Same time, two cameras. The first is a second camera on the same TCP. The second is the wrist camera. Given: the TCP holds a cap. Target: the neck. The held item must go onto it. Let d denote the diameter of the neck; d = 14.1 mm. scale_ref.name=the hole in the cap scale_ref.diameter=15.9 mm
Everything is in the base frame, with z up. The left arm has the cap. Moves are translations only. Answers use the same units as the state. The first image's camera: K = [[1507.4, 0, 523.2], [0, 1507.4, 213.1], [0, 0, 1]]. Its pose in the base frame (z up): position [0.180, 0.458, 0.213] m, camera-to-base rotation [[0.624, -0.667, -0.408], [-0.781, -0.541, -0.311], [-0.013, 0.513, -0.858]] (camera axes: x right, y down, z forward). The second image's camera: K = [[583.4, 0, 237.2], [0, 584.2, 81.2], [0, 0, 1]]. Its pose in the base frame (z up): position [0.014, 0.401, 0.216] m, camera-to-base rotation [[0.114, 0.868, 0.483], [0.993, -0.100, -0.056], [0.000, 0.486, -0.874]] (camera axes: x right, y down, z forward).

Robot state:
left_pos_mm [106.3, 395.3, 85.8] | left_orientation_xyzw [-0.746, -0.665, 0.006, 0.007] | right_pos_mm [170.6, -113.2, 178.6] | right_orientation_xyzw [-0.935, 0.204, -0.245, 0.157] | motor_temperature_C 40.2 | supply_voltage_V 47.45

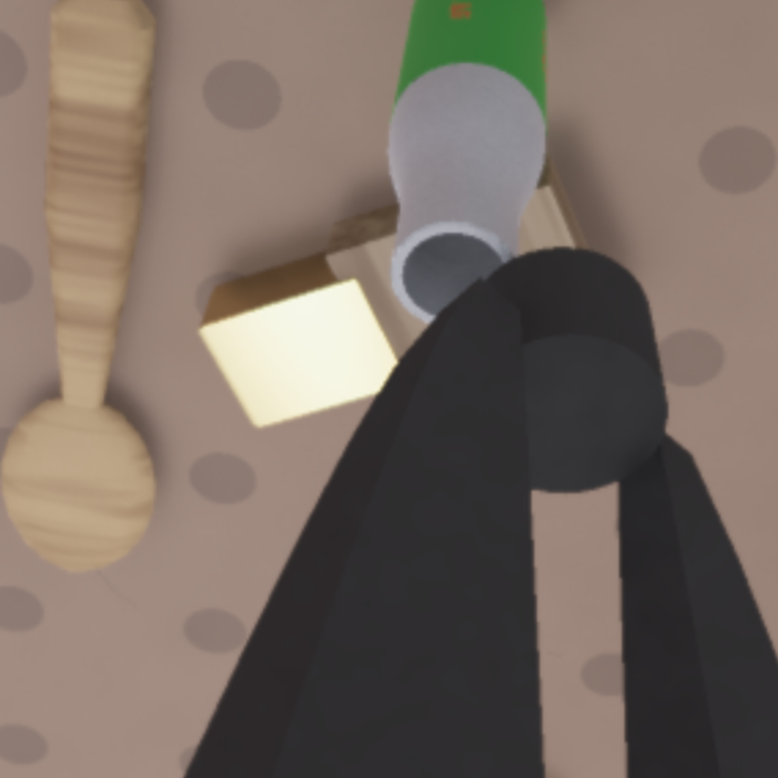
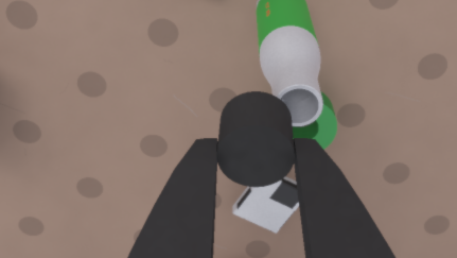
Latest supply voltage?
47.45 V
